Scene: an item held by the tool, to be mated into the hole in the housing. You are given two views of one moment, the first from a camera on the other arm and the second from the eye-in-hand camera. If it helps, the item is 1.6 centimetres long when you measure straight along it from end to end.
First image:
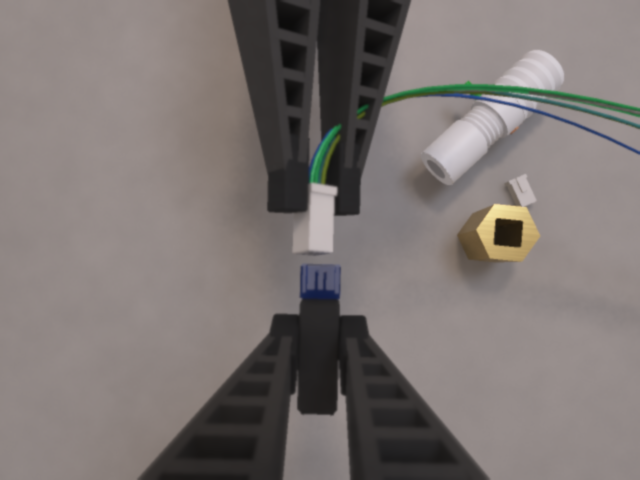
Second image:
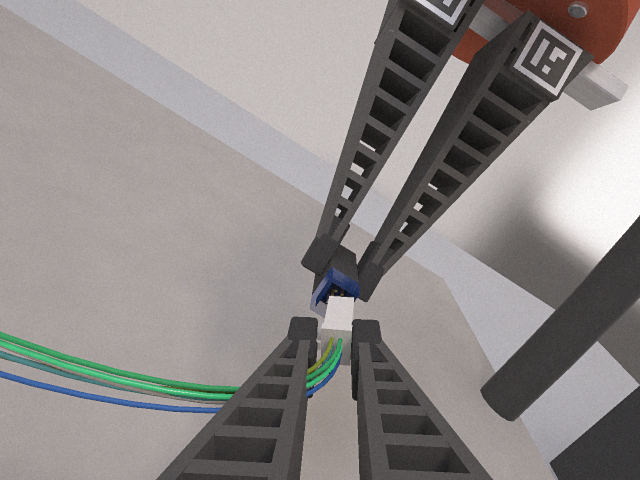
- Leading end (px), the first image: [312, 253]
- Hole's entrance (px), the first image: [321, 265]
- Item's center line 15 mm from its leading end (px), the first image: [314, 193]
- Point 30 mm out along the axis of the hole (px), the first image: [323, 141]
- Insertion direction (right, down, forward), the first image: [-0.02, 1.00, 0.00]
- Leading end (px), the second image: [341, 310]
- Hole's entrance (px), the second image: [334, 301]
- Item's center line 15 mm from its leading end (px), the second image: [336, 344]
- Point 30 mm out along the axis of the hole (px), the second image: [332, 363]
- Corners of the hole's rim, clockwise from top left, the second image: [332, 282], [354, 295], [336, 320], [315, 307]
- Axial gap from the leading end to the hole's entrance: 2.7 mm
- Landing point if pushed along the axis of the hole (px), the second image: [341, 305]
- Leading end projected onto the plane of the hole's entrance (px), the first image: [311, 264]

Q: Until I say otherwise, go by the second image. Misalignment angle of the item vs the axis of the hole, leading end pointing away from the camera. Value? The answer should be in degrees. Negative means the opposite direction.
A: -7

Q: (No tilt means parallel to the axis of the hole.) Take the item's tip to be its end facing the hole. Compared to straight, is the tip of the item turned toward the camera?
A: Yes

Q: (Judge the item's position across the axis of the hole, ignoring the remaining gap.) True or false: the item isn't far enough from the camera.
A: False

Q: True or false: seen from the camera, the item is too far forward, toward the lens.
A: False

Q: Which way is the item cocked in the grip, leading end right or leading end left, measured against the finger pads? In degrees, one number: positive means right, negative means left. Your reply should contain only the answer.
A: 4

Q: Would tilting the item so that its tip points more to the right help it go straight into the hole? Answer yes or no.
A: no

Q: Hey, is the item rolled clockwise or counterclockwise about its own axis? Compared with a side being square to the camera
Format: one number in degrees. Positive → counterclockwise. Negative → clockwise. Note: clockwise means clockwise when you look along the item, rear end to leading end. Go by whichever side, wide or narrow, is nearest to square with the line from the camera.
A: 5

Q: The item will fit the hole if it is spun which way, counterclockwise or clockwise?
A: clockwise

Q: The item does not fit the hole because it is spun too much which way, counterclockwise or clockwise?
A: counterclockwise

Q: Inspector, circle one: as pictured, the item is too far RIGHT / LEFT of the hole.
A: Right

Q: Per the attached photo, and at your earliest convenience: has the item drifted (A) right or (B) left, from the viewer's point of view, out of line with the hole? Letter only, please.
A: A

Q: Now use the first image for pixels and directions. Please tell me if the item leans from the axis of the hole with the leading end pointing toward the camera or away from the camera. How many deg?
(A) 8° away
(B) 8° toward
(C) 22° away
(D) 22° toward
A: B

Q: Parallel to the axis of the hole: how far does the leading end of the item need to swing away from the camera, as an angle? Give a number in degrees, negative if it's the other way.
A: 8

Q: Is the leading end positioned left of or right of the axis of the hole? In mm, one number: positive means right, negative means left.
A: -2.2
